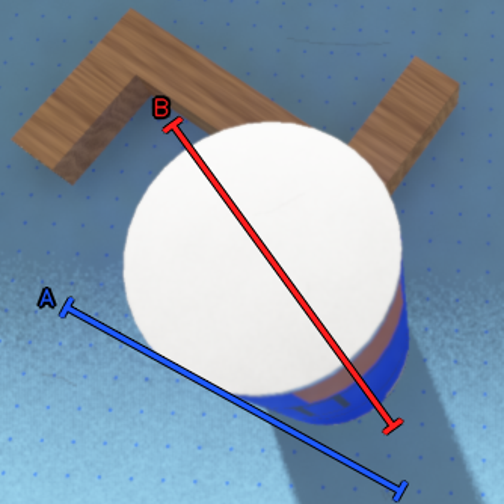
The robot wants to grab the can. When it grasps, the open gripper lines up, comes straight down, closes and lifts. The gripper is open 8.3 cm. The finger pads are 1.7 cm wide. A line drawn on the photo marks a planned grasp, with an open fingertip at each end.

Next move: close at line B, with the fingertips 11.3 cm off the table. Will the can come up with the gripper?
Yes.
